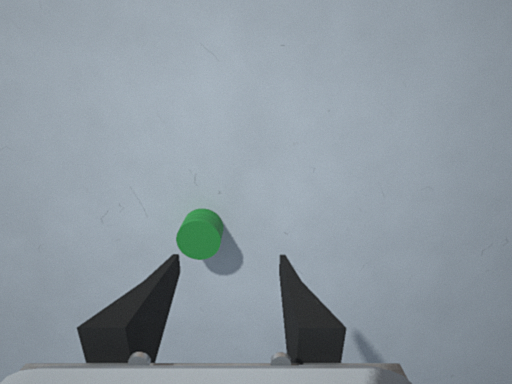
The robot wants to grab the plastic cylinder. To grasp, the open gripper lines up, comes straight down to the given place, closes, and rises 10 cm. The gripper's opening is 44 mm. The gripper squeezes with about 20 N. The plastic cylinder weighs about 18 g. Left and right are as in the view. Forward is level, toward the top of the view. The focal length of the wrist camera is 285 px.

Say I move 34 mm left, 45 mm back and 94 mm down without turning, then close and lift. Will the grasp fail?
No
